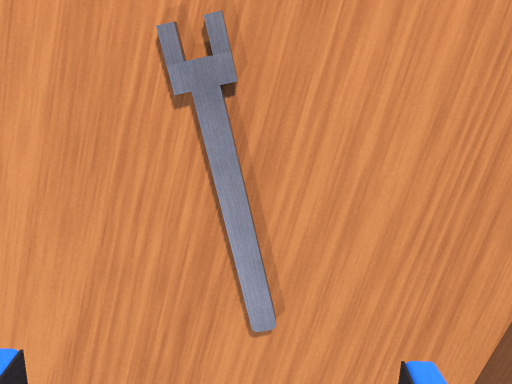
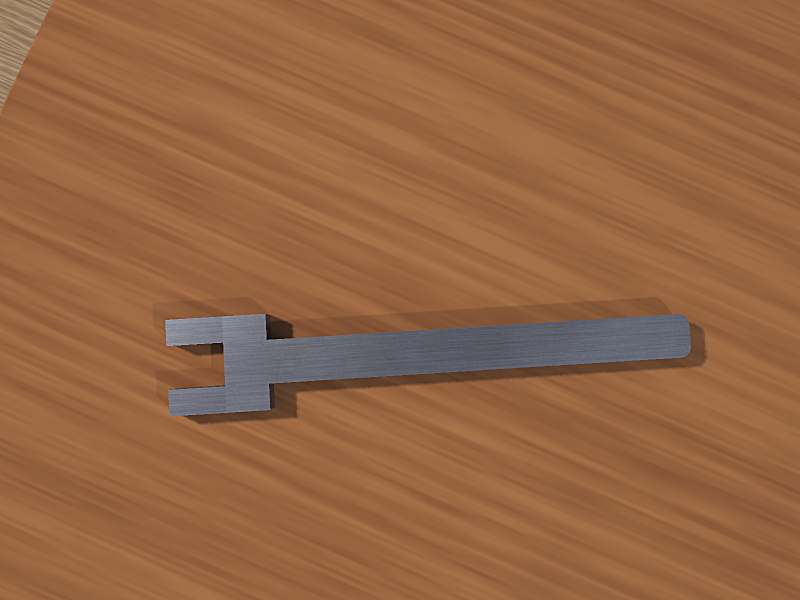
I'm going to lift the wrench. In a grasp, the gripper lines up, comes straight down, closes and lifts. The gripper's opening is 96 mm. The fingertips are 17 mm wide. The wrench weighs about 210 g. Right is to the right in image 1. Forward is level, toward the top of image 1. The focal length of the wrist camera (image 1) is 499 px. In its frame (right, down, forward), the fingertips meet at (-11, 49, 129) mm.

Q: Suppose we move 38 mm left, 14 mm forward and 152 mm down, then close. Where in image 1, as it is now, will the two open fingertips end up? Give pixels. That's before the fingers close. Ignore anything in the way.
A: (79, 169) and (256, 174)

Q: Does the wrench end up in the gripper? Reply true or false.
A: true
